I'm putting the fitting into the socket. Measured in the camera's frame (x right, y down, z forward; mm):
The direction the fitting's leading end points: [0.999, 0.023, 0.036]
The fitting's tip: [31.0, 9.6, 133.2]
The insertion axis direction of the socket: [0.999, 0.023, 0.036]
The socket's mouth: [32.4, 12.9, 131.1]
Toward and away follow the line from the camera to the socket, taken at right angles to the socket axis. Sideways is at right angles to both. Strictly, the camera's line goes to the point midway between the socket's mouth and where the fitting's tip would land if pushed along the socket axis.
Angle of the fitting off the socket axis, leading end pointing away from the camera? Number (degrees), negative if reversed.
0

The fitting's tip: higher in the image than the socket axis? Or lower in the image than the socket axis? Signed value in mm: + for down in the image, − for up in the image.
-3.5

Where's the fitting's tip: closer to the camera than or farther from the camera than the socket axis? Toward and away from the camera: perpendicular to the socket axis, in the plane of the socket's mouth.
Farther
